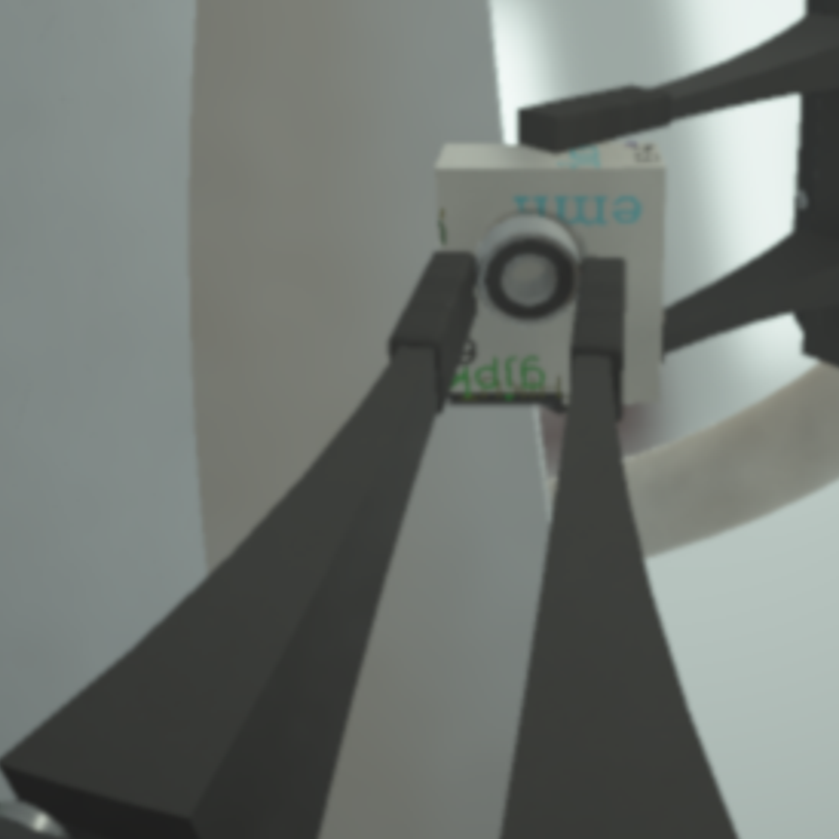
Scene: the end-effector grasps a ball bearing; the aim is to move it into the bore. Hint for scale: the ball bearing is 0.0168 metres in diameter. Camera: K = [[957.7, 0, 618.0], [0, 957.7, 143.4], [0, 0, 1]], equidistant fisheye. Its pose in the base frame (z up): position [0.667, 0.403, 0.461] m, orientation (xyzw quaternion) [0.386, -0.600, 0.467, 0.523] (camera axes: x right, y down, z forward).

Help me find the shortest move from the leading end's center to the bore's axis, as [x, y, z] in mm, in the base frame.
[-3.9, 0.0, -0.1]

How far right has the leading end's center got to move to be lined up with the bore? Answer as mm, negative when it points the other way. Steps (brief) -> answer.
Leading end at (527, 262), bore at (532, 261)
Gap along the axis ≈ 10.3 mm
Pushed straight in, it lands at (528, 240)
Its miss has a component of 4.8 px left
Scale that way ≈ 5.72 px/mm
Offset = 4.8 / 5.72 = 0.8 mm
So: 0.8

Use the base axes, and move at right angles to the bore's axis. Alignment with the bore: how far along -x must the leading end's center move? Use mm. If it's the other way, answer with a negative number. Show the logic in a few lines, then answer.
Move right ≈ 0.8 mm, along [-0.24, -0.04, 0.97]
Move farther from the camera ≈ 3.8 mm, along [-0.97, 0.01, -0.24]
x: 0.8 × -0.24 + 3.8 × -0.97 = -3.9 mm
So: 3.9

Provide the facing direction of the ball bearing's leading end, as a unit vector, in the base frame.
[0.06, -0.99, -0.11]

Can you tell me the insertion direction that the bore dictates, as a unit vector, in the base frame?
[0.00, -1.00, -0.04]

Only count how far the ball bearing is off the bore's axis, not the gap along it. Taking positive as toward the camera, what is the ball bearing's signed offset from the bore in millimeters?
+3.8 mm

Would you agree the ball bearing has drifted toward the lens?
Yes
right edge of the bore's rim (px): (582, 264)
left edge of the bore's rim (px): (481, 258)
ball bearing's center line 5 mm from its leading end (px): (528, 276)
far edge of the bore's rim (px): (529, 306)
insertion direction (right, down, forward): [-0.06, -0.26, 0.96]
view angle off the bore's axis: 22°
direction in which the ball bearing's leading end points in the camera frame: [-0.14, -0.31, 0.94]
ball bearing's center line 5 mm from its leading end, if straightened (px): (526, 274)
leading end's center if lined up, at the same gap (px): (530, 284)
